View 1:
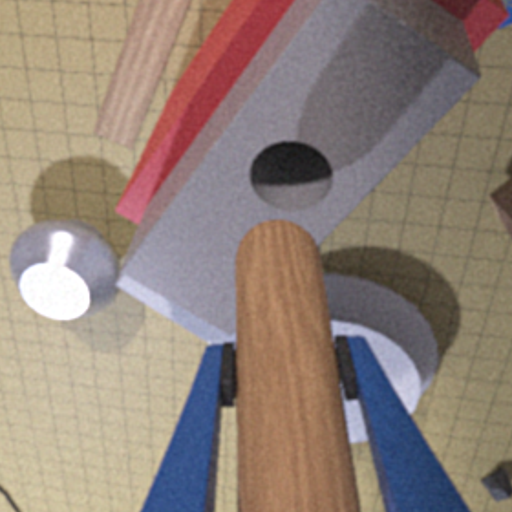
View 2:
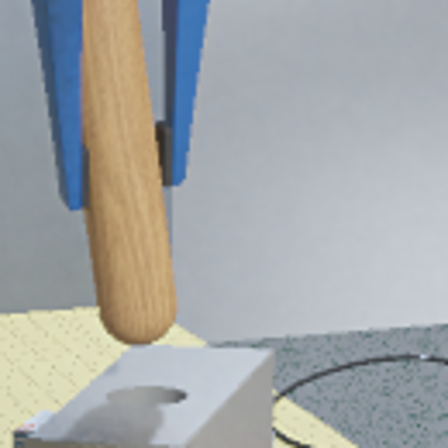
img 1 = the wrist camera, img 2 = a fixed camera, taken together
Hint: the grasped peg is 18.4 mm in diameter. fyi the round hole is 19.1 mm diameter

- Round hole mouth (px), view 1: (290, 177)
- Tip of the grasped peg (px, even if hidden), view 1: (275, 236)
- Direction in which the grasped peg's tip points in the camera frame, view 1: [0.03, -0.57, 0.82]
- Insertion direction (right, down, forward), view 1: [0.17, -0.56, 0.81]
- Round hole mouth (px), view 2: (146, 396)
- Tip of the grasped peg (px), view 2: (142, 344)
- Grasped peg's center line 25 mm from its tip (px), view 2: (128, 238)
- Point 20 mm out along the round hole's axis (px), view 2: (146, 309)
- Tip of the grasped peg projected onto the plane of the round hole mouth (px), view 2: (142, 385)
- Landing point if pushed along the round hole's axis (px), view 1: (279, 211)
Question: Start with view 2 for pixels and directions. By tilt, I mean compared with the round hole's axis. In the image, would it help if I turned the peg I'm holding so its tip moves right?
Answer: No
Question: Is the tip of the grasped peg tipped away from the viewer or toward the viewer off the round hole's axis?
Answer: Away
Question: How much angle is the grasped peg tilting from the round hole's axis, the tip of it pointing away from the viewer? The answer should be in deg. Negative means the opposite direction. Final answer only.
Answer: 2
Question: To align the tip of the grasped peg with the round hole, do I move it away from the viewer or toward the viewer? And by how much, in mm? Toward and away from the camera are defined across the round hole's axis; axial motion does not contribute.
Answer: 10 mm toward
